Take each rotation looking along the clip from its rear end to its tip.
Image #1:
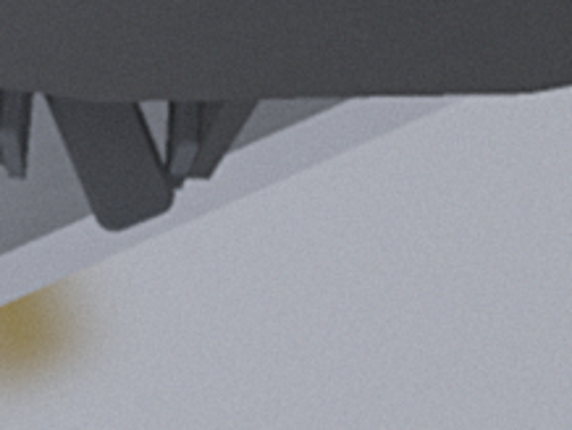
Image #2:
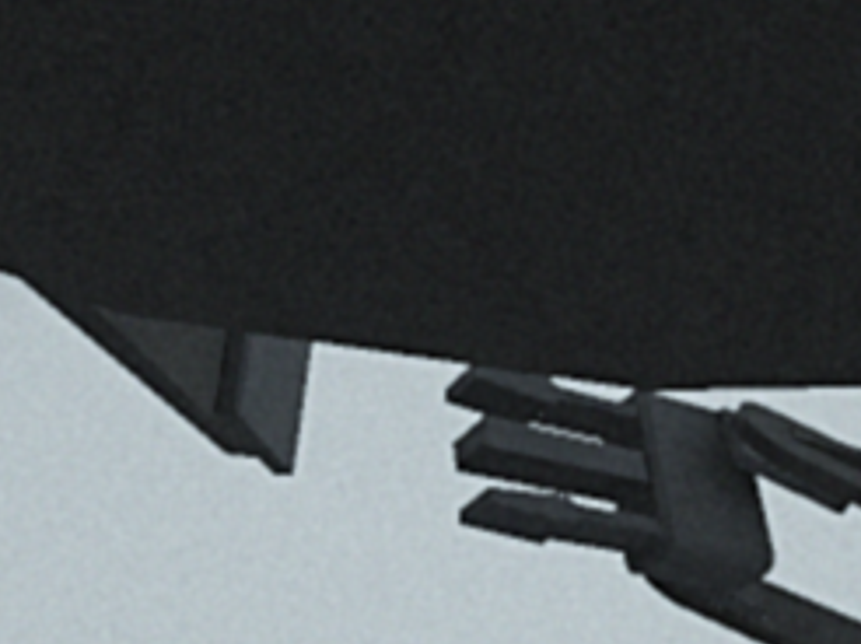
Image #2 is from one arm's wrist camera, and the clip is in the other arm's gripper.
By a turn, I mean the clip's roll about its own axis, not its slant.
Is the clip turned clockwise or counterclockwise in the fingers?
Counterclockwise
